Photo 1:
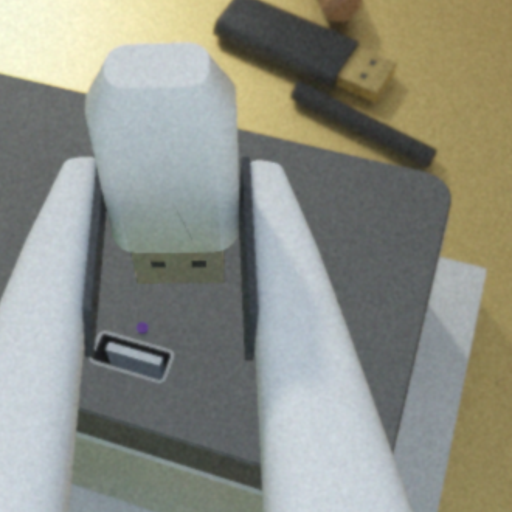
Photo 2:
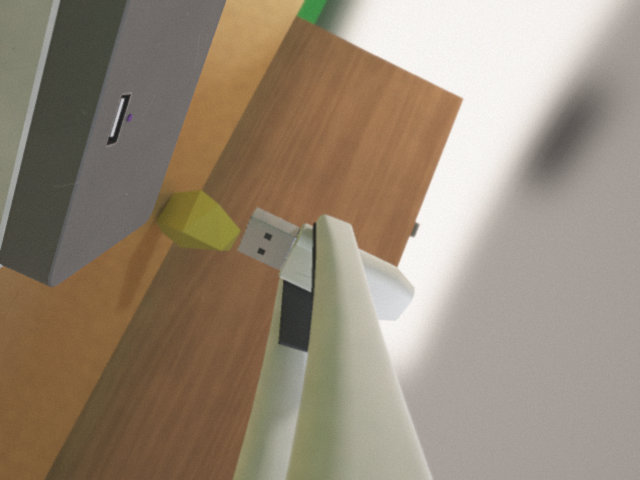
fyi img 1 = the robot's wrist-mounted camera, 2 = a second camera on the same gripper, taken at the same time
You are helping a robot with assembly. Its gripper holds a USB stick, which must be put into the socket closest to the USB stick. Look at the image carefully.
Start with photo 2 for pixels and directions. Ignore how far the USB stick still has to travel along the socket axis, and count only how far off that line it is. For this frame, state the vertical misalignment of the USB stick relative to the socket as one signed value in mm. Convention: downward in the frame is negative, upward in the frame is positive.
-10.8 mm
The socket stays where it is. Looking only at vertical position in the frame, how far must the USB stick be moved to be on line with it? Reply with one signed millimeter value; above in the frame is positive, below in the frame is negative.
+10.8 mm
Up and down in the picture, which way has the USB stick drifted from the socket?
Down
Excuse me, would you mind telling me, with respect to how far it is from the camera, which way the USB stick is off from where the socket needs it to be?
Too far from the camera
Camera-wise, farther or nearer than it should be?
Farther
